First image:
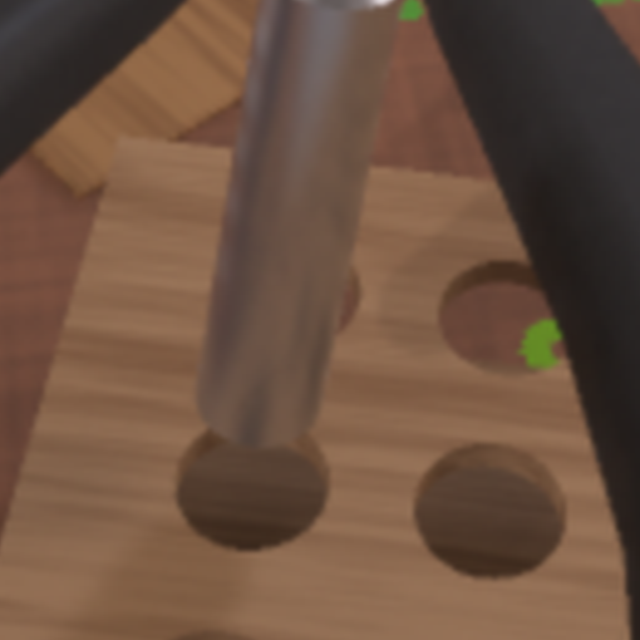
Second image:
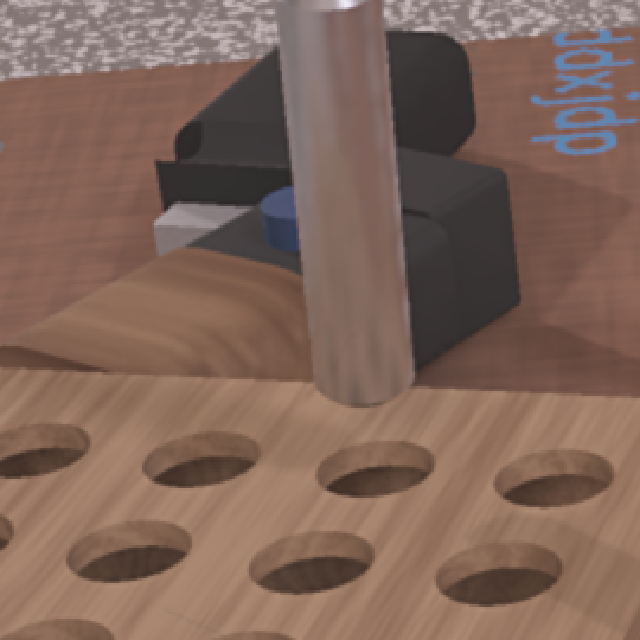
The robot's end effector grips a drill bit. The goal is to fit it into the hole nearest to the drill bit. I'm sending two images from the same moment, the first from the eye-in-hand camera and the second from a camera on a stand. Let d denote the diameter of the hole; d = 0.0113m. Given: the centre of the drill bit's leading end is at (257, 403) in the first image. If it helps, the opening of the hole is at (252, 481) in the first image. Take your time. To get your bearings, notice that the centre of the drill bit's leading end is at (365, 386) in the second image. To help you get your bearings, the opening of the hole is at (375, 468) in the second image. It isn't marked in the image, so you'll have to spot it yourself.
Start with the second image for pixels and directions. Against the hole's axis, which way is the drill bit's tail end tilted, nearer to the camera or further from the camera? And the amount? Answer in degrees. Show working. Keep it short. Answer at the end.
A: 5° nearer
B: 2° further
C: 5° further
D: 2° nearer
If it were straight, the drill bit would be seen about 64° from end-on
It's seen about 59° from end-on
Its tail end leans 64 - 59 = 5° nearer to the camera, so its leading end points further from the camera
=> A
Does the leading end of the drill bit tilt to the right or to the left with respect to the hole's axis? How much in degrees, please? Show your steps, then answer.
Leading end at (365, 386)
30 mm back along its center line: (337, 92)
If it were straight, that would be at (321, 81)
The difference has a component of 13.7 px to the right
At about 11.54 px/mm, that's 13.7 / 11.54 = 1.2 mm
Its tail end leans asin(1.2 / 30) = 2° that way, so its leading end points to the left
=> left, 2°
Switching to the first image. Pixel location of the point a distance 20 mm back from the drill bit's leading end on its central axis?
(295, 194)
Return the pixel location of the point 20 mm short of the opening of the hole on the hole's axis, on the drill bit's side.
(266, 295)
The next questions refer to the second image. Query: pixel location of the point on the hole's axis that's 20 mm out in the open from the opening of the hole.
(348, 274)
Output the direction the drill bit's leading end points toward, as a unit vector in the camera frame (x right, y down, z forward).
[0.01, 0.83, 0.56]
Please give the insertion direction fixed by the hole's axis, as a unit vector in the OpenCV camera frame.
[0.06, 0.87, 0.49]
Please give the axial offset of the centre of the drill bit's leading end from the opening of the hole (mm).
8.6 mm
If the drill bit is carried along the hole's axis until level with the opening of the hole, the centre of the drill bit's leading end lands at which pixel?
(376, 468)
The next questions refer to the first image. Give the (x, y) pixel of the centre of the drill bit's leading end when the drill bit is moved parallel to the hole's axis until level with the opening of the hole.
(251, 480)
